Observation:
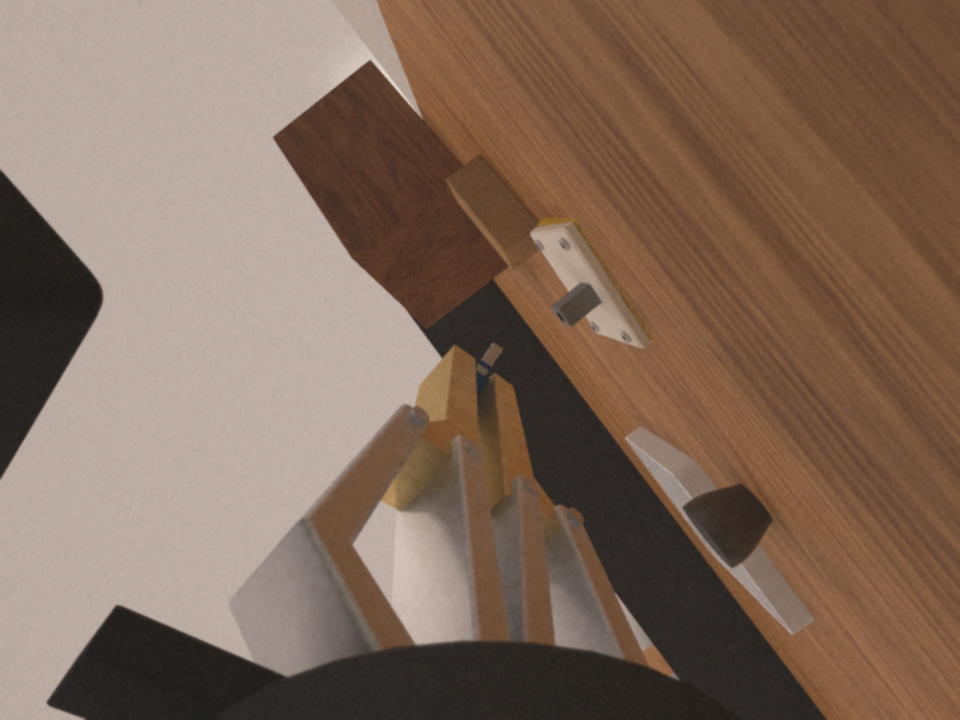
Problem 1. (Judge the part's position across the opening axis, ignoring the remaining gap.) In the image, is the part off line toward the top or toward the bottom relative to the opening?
Toward the top

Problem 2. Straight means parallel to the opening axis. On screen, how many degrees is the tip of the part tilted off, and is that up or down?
17°, up

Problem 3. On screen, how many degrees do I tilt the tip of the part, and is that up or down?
17°, down

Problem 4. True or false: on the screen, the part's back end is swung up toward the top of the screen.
False

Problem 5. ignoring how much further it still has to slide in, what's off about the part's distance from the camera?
it's too close

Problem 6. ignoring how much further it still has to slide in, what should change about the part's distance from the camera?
make it farther
